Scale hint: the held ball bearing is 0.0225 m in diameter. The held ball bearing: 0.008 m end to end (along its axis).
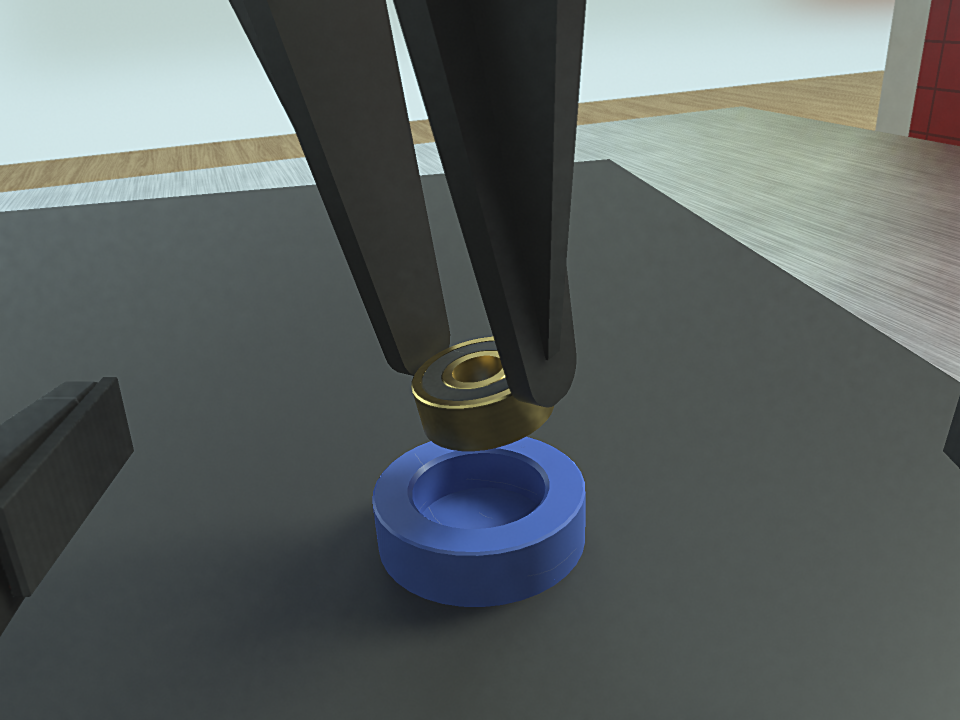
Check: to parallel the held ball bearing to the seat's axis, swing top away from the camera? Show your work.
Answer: Bottom at (488, 411)
10 mm back along its center line: (475, 359)
If it were straight, that would be at (485, 357)
The difference has a component of 1.2 px towards the camera
At about 2.61 px/mm, that's 1.2 / 2.61 = 0.5 mm
Its top leans asin(0.5 / 10) = 3° that way, so its bottom points away from the camera
Answer: Yes
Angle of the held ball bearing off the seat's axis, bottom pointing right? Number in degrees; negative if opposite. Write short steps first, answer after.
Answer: Bottom at (488, 411)
10 mm back along its center line: (475, 359)
If it were straight, that would be at (485, 357)
The difference has a component of 9.8 px left
At about 6.16 px/mm, that's 9.8 / 6.16 = 1.6 mm
Its top leans asin(1.6 / 10) = 9° that way, so its bottom points right
Answer: +9
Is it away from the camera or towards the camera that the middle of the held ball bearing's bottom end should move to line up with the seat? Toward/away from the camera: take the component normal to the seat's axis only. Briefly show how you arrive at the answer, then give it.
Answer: Bottom at (488, 411), seat at (478, 485)
Gap along the axis ≈ 12.4 mm
Pushed straight in, it lands at (491, 473)
Its miss has a component of 10.6 px away from the camera
Scale that way ≈ 3.25 px/mm
Offset = 10.6 / 3.25 = 3.3 mm
Answer: Towards
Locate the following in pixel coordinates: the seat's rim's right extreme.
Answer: (544, 480)
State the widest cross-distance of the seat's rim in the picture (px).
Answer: 133 px
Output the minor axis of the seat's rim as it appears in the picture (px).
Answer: 75 px
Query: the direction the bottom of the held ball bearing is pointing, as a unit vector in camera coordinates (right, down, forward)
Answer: [0.21, 0.86, 0.46]
